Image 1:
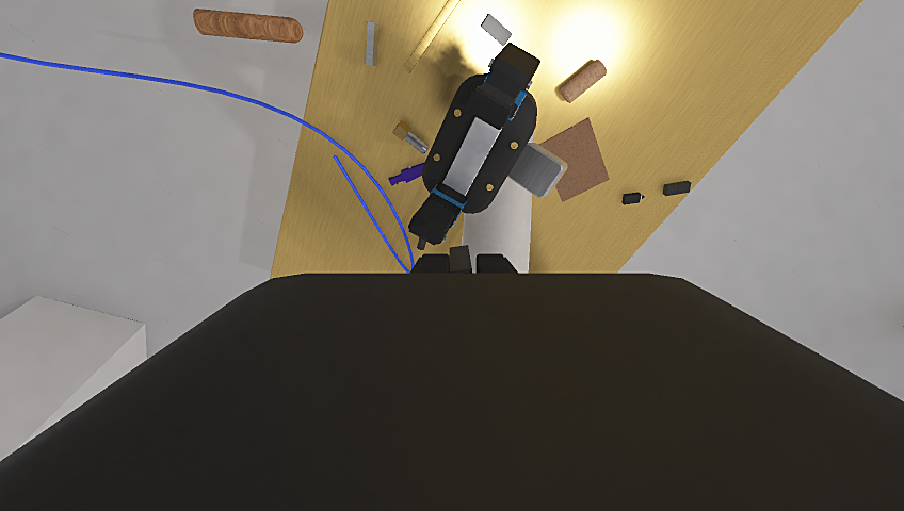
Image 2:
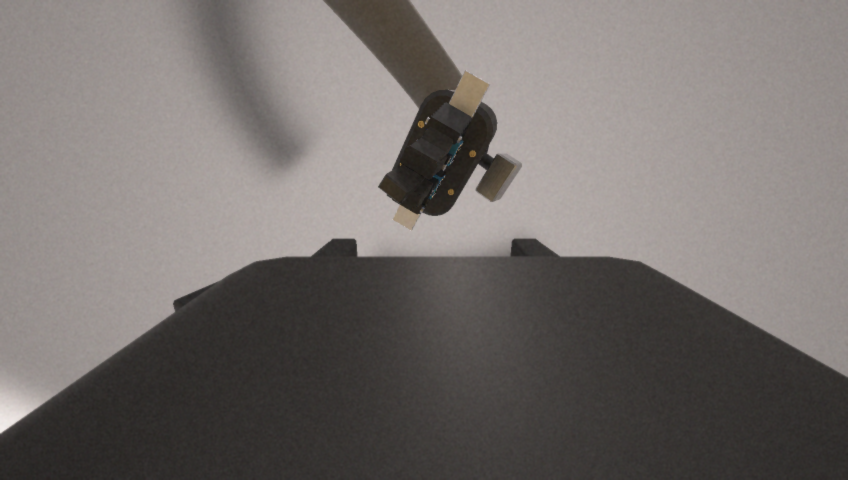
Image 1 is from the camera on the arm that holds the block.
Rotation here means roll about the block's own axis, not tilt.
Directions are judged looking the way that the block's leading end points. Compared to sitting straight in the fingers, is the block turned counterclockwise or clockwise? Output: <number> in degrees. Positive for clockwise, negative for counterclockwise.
-8
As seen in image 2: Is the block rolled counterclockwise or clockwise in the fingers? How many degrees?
Clockwise, 8 deg
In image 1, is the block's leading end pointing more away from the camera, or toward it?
Away
